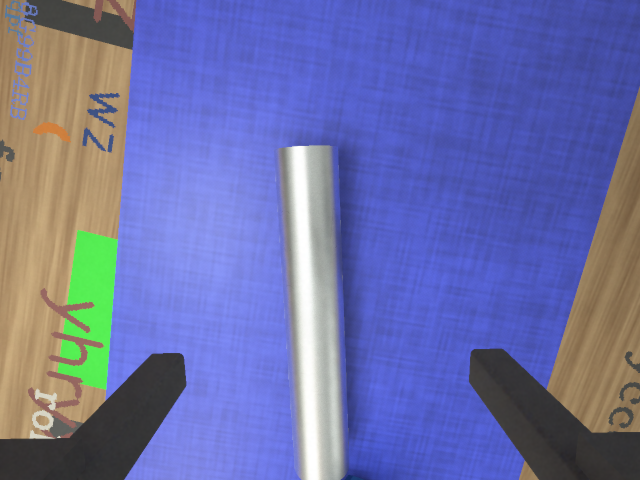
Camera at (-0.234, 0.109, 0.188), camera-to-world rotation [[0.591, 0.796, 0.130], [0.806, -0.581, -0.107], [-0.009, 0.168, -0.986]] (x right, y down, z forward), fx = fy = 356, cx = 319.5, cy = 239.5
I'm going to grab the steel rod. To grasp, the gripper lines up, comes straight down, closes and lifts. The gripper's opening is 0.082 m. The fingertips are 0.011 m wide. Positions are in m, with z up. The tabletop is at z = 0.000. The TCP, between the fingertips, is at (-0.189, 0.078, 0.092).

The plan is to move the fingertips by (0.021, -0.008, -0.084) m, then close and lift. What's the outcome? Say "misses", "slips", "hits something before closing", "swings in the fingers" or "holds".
holds
